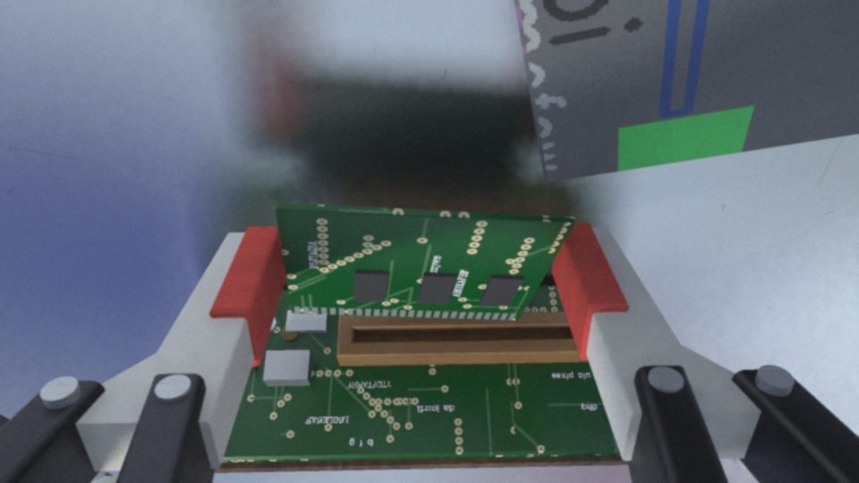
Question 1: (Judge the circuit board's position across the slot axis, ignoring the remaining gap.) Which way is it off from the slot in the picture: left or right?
Left
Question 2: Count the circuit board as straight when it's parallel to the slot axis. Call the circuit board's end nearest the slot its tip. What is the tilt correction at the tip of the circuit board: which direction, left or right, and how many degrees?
Right, 6°
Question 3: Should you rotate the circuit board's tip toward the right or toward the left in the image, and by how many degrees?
Toward the right, 6°
